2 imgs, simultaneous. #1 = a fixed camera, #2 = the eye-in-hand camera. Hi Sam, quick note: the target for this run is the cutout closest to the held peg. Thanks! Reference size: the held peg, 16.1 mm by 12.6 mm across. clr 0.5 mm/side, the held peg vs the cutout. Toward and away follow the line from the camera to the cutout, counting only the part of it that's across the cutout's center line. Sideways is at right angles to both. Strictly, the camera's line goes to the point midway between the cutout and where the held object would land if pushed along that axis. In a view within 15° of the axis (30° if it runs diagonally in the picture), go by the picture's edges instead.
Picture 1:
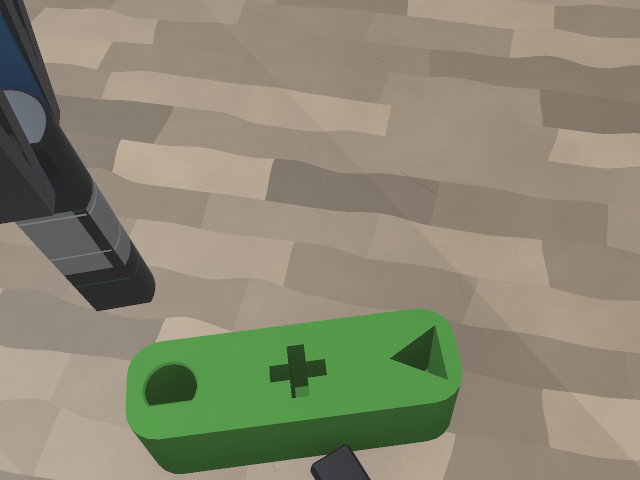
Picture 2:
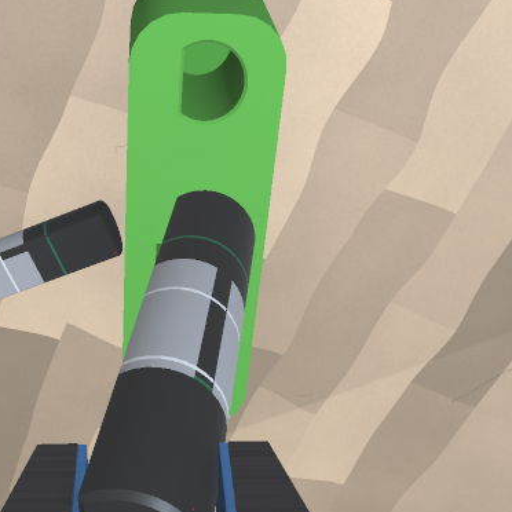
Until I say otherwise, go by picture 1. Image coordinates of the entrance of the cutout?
(170, 387)
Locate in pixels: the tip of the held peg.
(123, 290)
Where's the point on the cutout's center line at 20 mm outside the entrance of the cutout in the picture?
(155, 361)
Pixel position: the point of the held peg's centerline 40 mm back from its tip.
(67, 217)
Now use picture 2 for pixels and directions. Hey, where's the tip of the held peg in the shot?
(205, 235)
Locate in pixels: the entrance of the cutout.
(205, 83)
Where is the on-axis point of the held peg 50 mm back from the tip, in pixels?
(158, 424)
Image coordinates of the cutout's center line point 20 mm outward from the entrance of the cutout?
(211, 114)
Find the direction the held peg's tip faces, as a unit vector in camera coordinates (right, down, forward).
[0.17, -0.59, 0.79]
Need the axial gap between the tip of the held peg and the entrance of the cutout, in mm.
67 mm
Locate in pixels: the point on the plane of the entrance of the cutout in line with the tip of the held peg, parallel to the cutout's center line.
(188, 98)
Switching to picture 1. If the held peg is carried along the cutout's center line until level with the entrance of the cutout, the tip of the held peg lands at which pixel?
(181, 396)
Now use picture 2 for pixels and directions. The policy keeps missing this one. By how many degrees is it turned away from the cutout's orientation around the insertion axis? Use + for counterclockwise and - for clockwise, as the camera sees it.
3°
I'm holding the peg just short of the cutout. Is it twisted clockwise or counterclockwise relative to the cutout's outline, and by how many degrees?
Counterclockwise, 3 degrees.
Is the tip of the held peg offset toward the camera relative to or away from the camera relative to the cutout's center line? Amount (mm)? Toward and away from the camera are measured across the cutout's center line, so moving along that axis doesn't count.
Away, 3 mm
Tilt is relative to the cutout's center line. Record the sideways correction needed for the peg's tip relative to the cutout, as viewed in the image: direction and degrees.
Left, 9°
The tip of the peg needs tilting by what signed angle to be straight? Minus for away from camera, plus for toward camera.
+2°
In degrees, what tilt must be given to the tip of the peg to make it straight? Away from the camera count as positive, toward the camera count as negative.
-2°
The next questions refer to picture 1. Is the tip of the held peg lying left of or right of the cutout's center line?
Right
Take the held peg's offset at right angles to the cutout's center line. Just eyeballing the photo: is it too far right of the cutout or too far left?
It's too far right.
